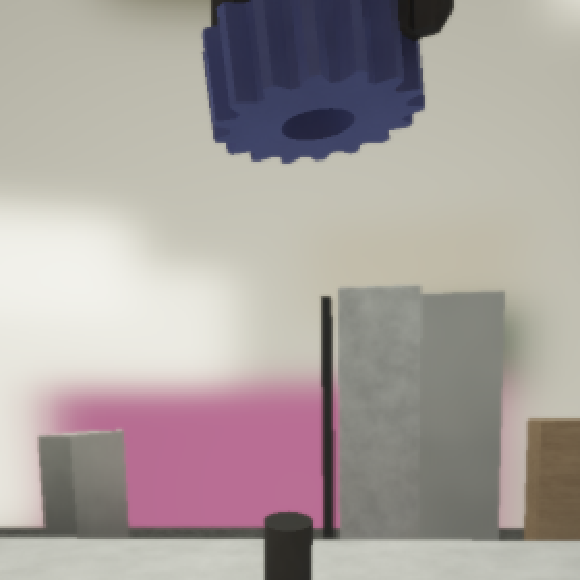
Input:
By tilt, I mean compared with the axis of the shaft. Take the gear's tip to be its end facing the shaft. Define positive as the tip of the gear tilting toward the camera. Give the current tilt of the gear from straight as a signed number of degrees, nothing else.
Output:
11
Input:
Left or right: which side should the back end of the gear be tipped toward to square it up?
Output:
Right
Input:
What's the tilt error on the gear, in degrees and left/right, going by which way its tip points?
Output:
8° right
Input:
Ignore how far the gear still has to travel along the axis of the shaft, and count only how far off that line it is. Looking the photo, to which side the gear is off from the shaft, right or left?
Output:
Right
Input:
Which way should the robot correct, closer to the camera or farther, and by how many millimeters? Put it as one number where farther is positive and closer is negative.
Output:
+4 mm
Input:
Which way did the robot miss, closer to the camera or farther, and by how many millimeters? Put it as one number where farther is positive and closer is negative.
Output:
-4 mm
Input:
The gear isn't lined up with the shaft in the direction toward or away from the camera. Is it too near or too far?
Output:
Too near
